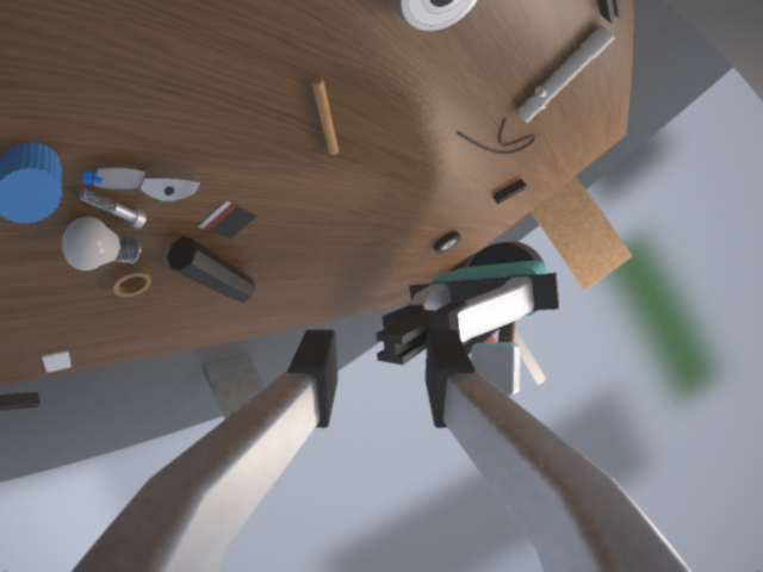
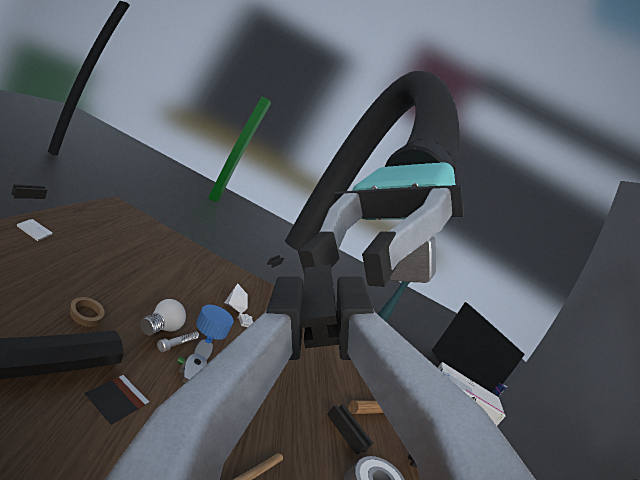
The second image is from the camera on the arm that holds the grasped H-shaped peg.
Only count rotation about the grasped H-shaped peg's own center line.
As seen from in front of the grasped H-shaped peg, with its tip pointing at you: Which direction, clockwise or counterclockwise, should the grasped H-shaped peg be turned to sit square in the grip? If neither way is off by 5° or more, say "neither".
counterclockwise
